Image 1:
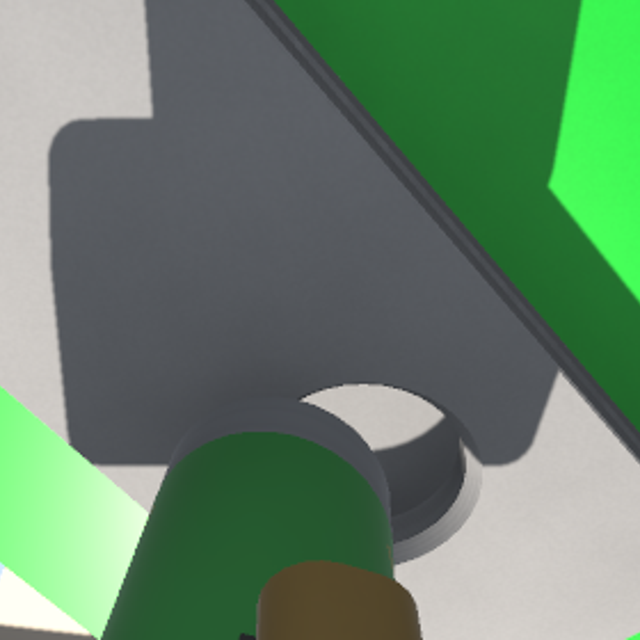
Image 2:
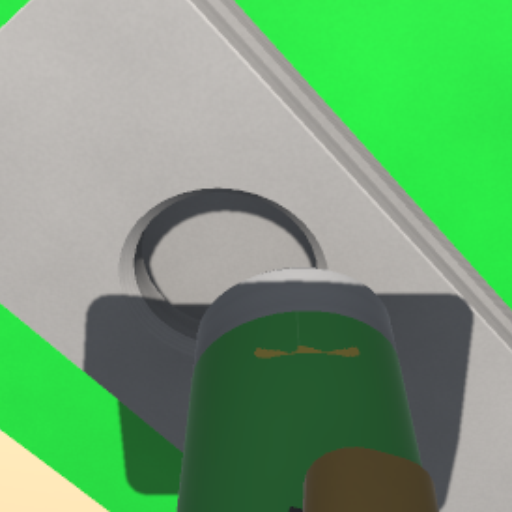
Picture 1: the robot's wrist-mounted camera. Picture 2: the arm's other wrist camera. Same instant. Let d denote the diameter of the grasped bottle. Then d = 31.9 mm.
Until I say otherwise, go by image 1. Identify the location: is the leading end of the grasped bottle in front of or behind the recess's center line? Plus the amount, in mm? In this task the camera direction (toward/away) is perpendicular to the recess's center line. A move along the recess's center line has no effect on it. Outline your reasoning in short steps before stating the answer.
Image 1: leading end at (277, 490), recess at (361, 481)
Image 2: leading end at (294, 326), recess at (223, 280)
Let g be the gap along the axis, d the offset away from image 1's camera, and s the offset to the right in image 1
s ≈ -12.4 mm
In image 1 it looks 0.2 mm out along the axis: 0.74 g + 0.68 d + 0.05 s = 0.2
In image 2 it looks 4.6 mm out along the axis: 0.64 g - 0.73 d + 0.24 s = 4.6
Solving: g = 5.9 mm, d = -5.2 mm
Answer: 5.2 mm in front
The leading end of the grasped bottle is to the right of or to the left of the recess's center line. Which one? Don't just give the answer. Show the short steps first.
Leading end at (277, 490), recess at (361, 481)
Gap along the axis ≈ 5.9 mm
Pushed straight in, it lands at (278, 457)
Its miss has a component of 81.5 px to the left
Scale that way ≈ 6.57 px/mm
Offset = 81.5 / 6.57 = 12.4 mm
Answer: left
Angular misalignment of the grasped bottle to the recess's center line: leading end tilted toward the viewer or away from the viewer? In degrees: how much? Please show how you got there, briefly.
Leading end at (277, 490)
20 mm back along its center line: (258, 610)
If it were straight, that would be at (275, 634)
The difference has a component of 20.8 px toward the viewer
At about 6.1 px/mm, that's 20.8 / 6.1 = 3.4 mm
Its back end leans asin(3.4 / 20) = 10° that way, so its leading end points away from the viewer
Answer: 10 deg away
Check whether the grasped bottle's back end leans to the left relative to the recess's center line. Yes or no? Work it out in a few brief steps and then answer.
Leading end at (277, 490)
20 mm back along its center line: (258, 610)
If it were straight, that would be at (275, 634)
The difference has a component of 14.9 px to the left
At about 8.54 px/mm, that's 14.9 / 8.54 = 1.7 mm
Its back end leans asin(1.7 / 20) = 5° that way, so its leading end points to the right
Answer: yes
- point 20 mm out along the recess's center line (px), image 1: (376, 612)
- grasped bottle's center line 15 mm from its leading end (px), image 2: (299, 415)
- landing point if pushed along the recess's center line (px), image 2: (296, 301)
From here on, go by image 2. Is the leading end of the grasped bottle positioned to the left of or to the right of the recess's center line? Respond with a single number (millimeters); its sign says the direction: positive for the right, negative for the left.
13.3
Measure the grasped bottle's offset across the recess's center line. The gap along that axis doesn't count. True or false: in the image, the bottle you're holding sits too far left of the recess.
False
